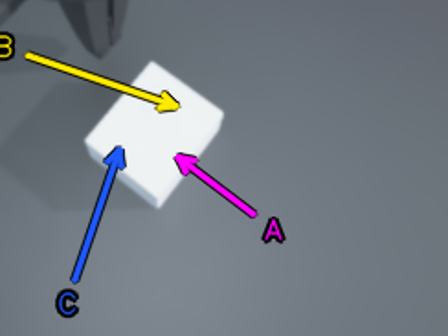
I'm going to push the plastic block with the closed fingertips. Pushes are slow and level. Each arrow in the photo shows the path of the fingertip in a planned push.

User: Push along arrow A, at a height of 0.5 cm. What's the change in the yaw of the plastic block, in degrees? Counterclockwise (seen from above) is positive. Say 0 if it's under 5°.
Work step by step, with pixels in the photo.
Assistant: The push goes from (253, 214) to (178, 157).
In the photo, it goes mostly left.
The center of mass is at (154, 135).
The push's line passes through the center of mass.
Pushing left, through the center of mass, slides it with almost no turn.
Answer: 0
